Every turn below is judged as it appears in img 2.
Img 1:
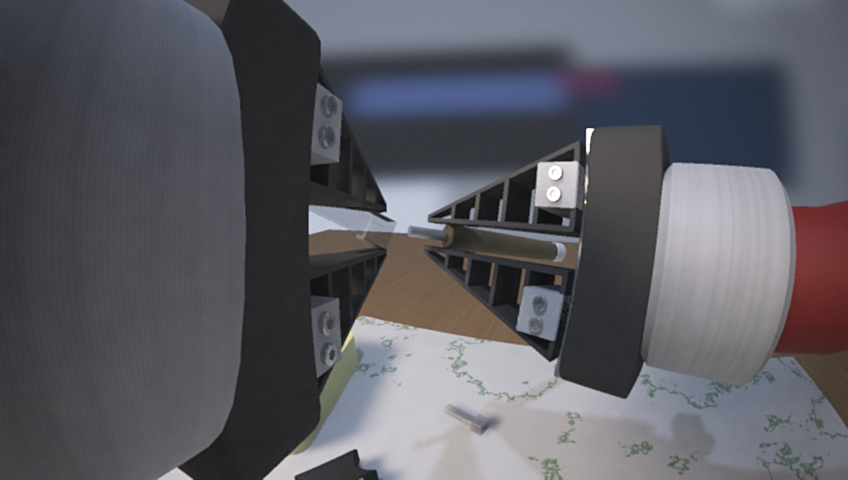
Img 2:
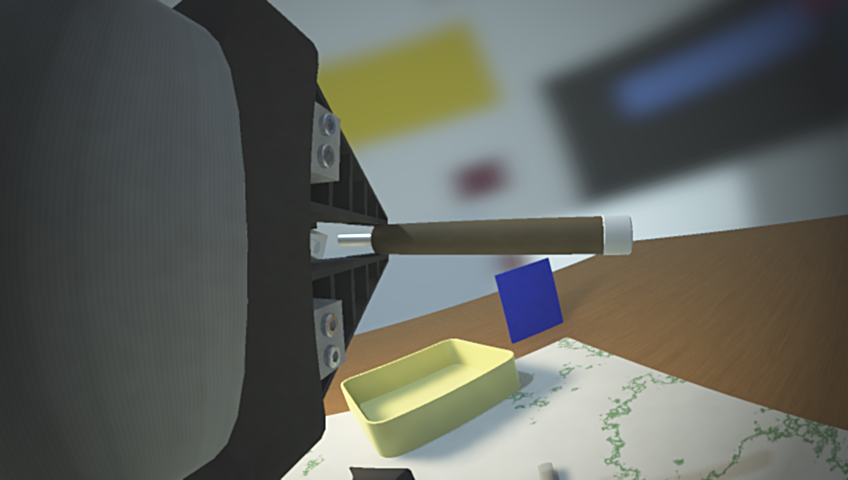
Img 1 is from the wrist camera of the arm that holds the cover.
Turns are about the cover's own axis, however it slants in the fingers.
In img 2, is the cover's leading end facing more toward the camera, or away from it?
toward
